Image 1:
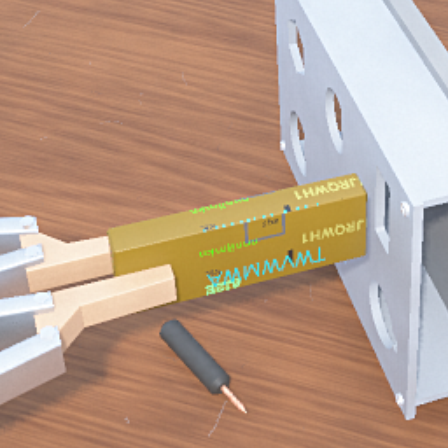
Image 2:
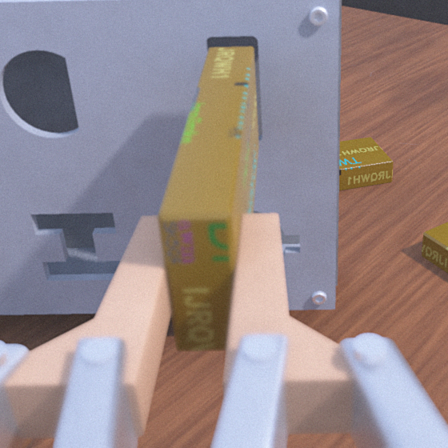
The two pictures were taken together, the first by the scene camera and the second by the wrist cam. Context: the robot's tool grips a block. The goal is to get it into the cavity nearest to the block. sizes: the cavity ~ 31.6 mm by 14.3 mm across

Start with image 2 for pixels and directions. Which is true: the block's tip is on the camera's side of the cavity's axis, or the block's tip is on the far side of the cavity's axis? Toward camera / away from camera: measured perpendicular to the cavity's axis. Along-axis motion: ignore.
Camera's side
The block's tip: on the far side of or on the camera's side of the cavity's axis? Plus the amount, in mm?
Camera's side, 1 mm
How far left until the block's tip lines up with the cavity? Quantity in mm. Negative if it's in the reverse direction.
0
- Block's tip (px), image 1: (362, 214)
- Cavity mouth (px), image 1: (382, 210)
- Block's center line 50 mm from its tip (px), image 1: (221, 247)
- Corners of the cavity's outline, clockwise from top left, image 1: (376, 163), (389, 189), (388, 256), (375, 230)
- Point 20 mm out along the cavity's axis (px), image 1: (328, 223)
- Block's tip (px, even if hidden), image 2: (234, 98)
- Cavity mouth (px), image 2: (235, 91)
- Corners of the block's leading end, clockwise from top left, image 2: (211, 49), (251, 48), (256, 144), (219, 145)
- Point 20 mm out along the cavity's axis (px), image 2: (229, 120)
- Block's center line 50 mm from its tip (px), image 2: (219, 187)
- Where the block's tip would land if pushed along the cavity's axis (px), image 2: (236, 88)
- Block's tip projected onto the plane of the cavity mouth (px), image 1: (382, 209)
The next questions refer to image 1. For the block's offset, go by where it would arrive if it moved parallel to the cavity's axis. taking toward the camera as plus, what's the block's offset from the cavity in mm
+1 mm
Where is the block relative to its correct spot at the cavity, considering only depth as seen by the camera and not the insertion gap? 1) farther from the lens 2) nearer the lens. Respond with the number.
2
